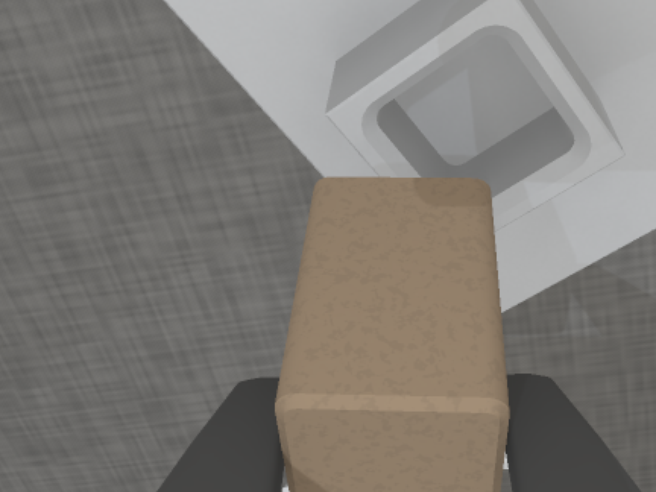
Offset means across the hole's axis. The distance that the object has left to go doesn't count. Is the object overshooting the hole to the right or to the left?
left
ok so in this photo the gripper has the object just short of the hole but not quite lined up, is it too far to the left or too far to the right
too far to the left
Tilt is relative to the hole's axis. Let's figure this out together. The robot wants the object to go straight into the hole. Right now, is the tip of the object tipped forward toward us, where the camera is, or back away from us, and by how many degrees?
Forward toward us, 8 degrees.
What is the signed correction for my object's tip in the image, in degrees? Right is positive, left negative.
-2°
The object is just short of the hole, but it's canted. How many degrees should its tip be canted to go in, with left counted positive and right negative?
+2°
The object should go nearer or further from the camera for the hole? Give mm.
Nearer, 4 mm.
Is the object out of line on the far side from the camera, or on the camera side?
On the far side from the camera, 4 mm.
